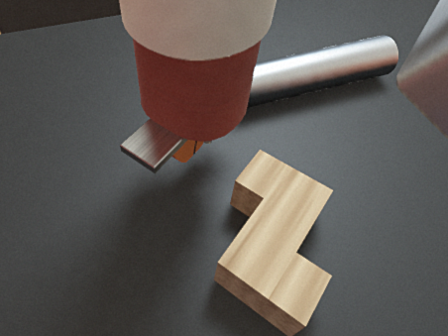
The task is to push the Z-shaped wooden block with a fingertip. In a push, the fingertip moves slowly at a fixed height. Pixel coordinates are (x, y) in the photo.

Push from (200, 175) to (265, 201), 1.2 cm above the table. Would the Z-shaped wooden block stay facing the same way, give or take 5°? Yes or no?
No
